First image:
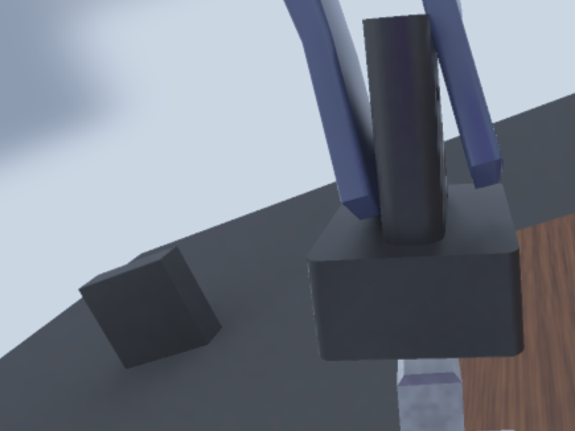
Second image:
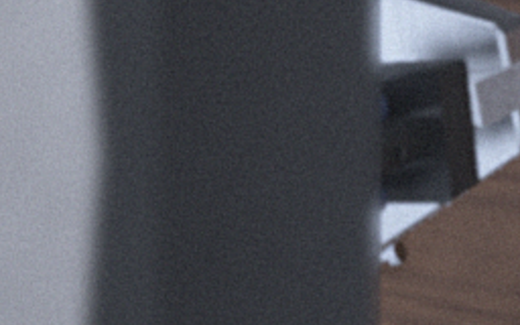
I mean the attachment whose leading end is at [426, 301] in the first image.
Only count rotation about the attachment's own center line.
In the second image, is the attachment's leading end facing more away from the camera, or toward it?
away

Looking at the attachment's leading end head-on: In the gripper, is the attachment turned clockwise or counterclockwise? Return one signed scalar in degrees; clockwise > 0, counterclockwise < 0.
1
